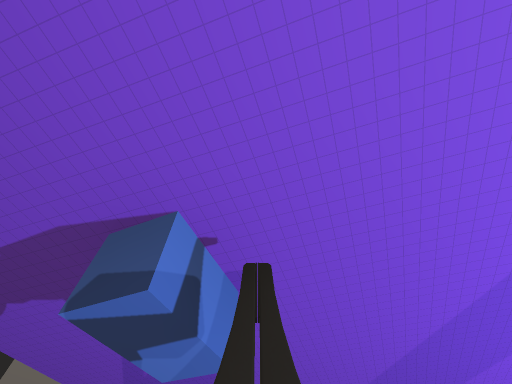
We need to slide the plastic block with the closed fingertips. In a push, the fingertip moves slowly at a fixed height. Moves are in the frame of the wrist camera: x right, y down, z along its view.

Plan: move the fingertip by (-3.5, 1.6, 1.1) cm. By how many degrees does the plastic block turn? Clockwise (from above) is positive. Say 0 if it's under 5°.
0

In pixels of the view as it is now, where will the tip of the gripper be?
(186, 291)

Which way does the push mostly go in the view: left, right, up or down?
left
